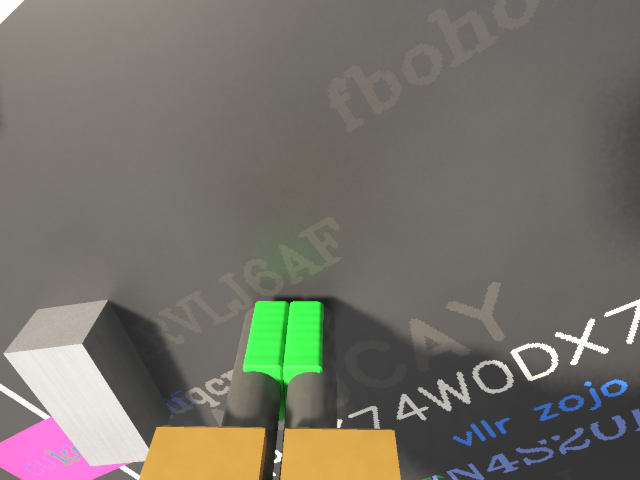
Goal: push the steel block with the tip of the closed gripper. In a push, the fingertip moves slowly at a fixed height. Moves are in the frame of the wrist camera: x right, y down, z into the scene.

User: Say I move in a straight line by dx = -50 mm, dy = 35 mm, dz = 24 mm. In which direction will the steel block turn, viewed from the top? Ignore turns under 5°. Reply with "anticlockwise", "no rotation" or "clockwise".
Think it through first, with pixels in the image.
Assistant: The push goes from (290, 327) to (142, 420).
In the image, it goes mostly left.
The center of mass is at (98, 387). Projected to the push's height, it's at (103, 378).
The push's line passes below the center of mass.
Pushing left, below the center of mass, turns it clockwise.
Answer: clockwise
